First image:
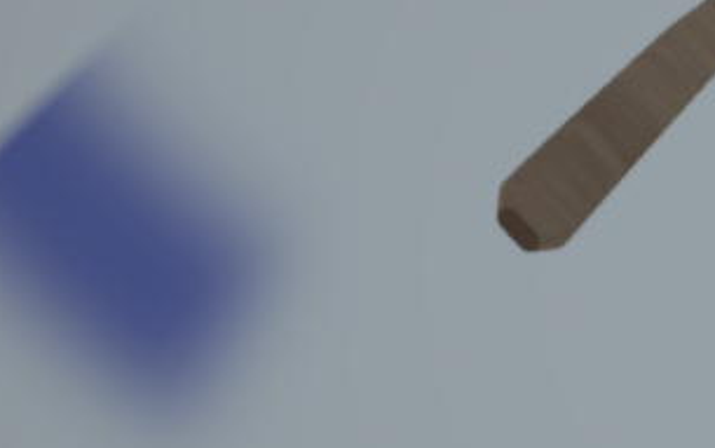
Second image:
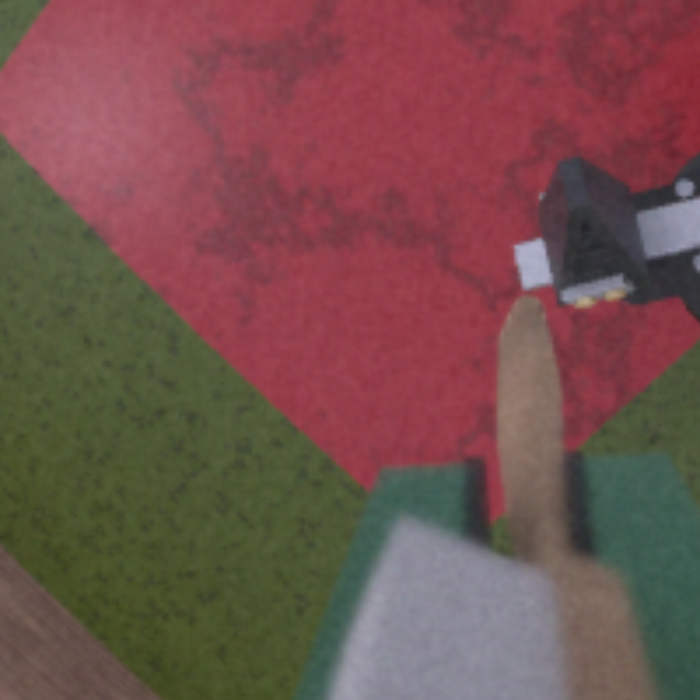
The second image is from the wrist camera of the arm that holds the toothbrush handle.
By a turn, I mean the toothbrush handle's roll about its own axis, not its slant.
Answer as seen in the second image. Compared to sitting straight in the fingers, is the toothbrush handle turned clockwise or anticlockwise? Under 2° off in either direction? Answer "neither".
clockwise
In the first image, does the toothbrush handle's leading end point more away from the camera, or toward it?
toward
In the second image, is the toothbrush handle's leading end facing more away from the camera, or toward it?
away
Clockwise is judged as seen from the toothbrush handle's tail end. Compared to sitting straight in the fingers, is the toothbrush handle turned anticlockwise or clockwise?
clockwise
